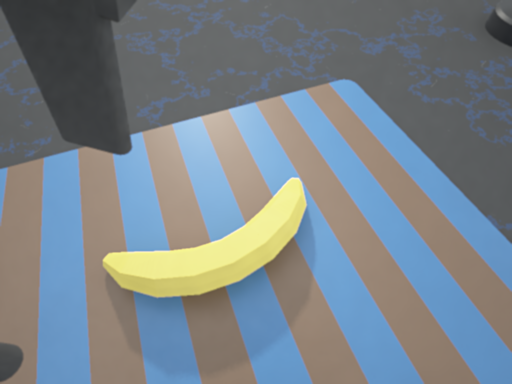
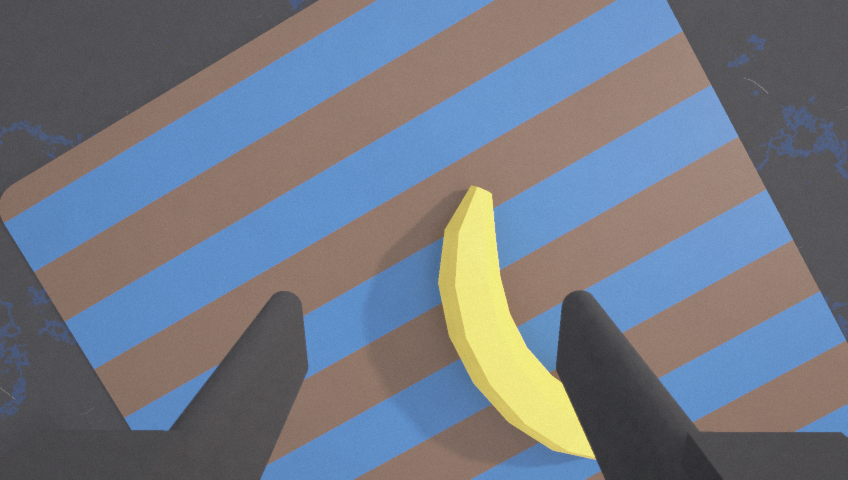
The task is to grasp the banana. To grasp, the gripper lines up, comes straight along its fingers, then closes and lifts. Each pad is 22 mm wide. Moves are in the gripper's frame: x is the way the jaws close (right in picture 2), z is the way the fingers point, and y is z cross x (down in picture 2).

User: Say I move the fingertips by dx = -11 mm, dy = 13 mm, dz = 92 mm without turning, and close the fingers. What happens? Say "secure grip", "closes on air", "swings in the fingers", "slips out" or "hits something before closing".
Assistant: hits something before closing

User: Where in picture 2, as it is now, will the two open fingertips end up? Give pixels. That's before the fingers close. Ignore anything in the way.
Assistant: (339, 248) and (470, 248)

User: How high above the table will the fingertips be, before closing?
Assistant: 9 mm

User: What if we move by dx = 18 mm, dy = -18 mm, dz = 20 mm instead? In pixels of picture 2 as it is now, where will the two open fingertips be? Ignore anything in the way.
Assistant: (392, 231) and (613, 230)

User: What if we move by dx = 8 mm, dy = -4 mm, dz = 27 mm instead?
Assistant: (360, 269) and (562, 268)

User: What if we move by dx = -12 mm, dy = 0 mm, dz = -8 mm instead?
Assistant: (241, 352) and (510, 352)

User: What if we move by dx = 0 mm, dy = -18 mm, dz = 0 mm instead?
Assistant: (299, 256) and (564, 256)

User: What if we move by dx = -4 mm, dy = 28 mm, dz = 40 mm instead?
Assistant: (334, 345) and (505, 345)

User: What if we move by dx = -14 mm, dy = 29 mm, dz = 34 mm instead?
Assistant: (298, 359) and (475, 359)

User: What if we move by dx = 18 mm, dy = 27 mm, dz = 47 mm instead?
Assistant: (400, 334) and (565, 334)
